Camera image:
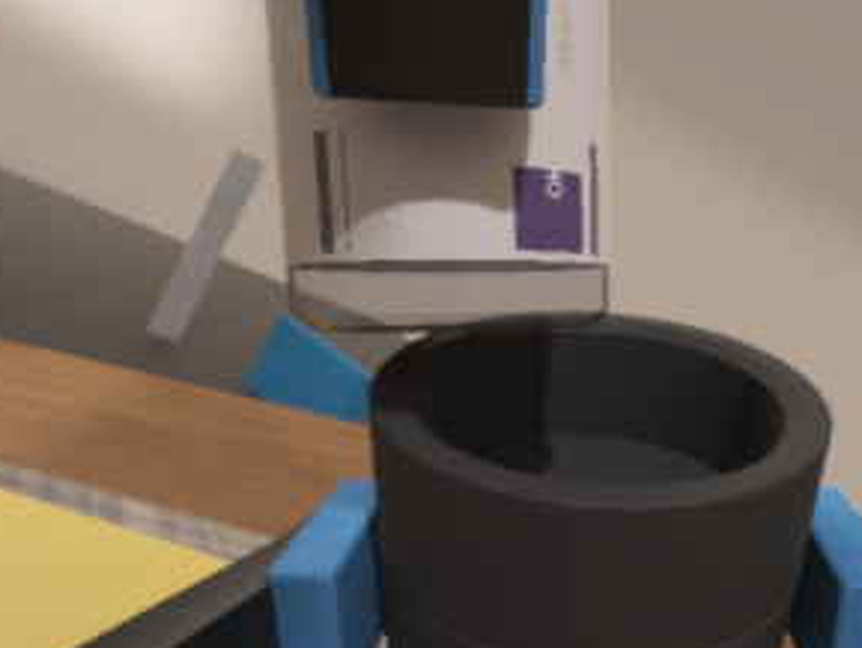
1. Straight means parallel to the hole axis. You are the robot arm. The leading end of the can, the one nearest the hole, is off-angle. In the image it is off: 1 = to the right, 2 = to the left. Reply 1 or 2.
1
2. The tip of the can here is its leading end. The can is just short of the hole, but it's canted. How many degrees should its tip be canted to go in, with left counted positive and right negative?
+3°
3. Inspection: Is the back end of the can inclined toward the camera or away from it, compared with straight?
The back end is inclined 18° away from the camera.
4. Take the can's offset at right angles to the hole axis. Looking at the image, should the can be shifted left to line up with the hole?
No
